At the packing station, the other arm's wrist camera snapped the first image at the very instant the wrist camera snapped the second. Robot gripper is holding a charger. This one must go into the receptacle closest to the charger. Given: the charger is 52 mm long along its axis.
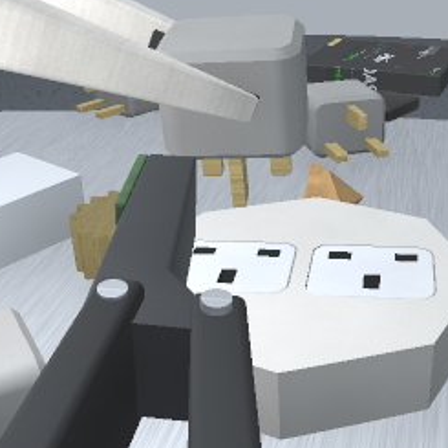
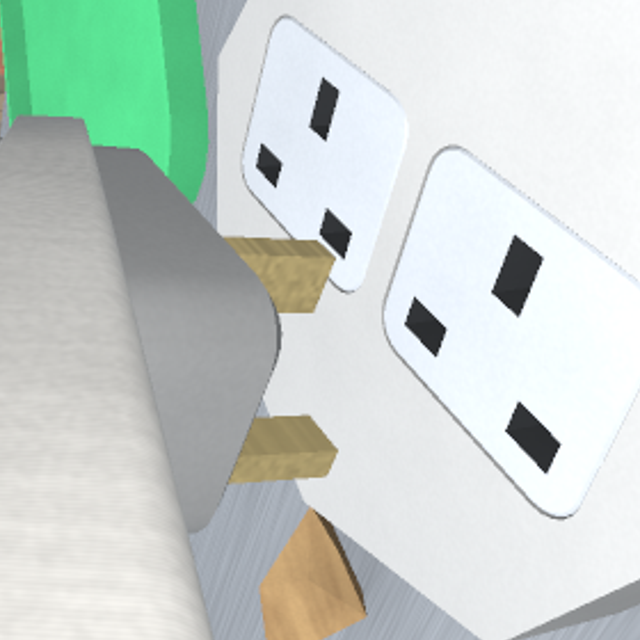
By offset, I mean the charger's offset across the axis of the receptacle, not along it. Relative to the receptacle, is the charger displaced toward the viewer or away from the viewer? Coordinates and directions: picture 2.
Away from the viewer
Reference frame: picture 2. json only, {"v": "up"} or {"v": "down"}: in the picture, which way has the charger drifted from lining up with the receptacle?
{"v": "up"}
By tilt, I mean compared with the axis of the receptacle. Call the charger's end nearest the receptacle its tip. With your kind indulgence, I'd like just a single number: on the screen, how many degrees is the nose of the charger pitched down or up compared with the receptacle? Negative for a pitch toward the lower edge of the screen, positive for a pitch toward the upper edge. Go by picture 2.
-6°
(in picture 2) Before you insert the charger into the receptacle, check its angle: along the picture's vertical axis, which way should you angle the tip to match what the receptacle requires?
Up
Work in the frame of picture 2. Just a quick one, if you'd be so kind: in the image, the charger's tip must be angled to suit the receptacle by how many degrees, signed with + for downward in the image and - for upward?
-6°
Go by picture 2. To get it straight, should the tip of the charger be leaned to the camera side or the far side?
Lean it 7° to the camera side.
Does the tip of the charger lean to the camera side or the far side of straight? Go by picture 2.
It leans to the far side, by 7°.
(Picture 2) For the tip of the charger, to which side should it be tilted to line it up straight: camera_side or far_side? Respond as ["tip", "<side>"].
["tip", "camera_side"]
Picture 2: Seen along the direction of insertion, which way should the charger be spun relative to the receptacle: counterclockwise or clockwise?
It should be spun clockwise.
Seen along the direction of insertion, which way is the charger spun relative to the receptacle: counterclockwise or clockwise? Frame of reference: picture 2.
It's spun counterclockwise.
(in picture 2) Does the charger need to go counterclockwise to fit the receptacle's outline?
No
